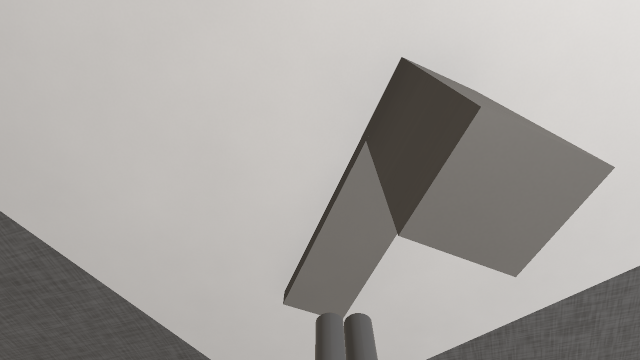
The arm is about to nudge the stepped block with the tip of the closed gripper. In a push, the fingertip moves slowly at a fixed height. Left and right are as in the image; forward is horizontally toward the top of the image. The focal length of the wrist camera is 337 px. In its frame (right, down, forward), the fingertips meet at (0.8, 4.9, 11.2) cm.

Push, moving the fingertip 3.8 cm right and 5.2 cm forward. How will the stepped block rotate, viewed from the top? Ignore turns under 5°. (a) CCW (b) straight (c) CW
b

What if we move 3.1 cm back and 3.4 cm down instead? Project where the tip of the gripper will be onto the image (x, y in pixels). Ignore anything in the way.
(336, 309)

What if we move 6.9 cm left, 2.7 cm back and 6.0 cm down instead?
(203, 265)

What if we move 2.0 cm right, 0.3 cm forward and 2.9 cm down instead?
(387, 259)

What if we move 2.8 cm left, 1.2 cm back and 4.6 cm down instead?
(276, 262)

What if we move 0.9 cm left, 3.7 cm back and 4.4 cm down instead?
(317, 302)

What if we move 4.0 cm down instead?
(337, 249)
